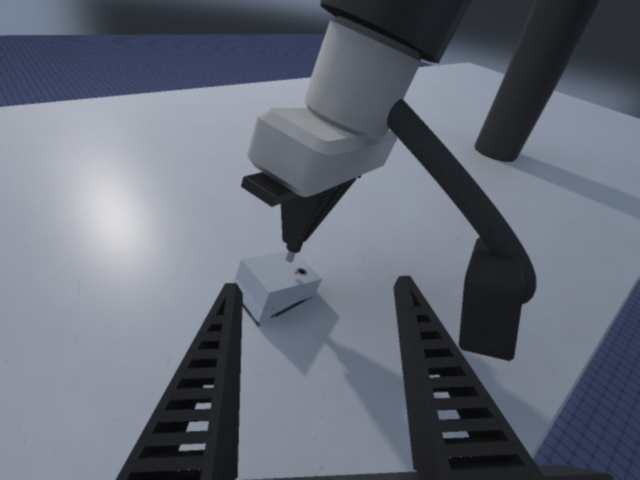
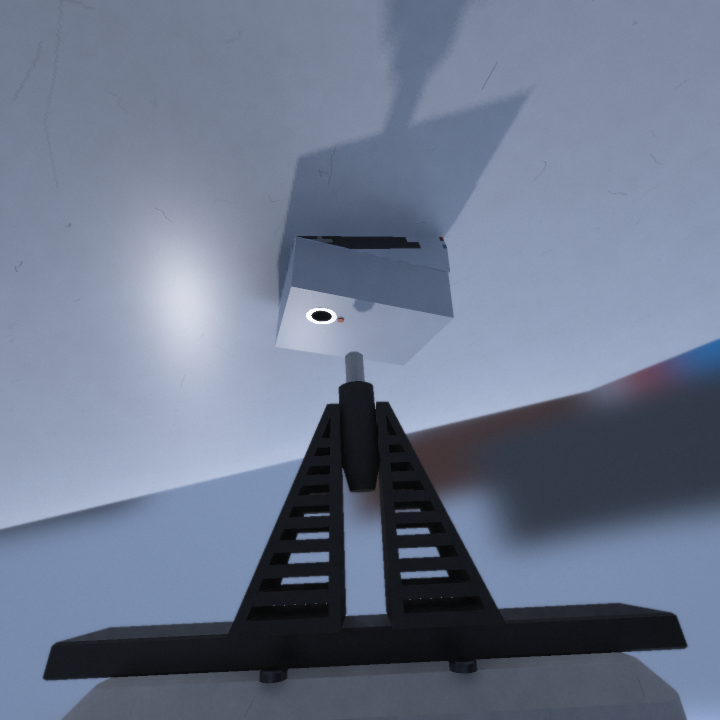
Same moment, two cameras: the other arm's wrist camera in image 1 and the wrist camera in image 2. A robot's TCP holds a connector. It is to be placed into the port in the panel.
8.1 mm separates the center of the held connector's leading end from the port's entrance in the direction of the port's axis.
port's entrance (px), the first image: (301, 271)
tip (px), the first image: (288, 260)
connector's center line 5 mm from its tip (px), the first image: (290, 255)
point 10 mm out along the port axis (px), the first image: (306, 260)
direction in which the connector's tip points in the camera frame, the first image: [-0.32, 0.79, 0.52]
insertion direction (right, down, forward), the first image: [-0.35, 0.82, 0.46]
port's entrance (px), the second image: (321, 316)
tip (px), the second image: (353, 354)
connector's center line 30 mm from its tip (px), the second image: (360, 453)
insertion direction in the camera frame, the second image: [0.00, -0.90, 0.43]
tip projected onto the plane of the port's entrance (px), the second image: (354, 331)
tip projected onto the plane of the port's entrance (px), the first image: (285, 269)

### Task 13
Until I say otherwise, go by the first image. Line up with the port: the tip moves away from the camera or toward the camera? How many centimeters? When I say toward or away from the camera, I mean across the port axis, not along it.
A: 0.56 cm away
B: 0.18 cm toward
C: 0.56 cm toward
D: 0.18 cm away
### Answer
A

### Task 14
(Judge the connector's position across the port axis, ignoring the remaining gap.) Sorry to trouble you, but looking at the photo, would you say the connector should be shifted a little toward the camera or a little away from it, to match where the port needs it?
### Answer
away

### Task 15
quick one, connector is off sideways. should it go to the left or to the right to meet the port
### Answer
to the right

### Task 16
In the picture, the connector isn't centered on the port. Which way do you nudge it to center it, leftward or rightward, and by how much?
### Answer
Rightward, 11.4 mm

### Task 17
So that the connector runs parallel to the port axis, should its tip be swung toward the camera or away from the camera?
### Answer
toward

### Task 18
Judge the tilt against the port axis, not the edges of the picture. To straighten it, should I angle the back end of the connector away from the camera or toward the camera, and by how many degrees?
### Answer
Away from the camera, 4 degrees
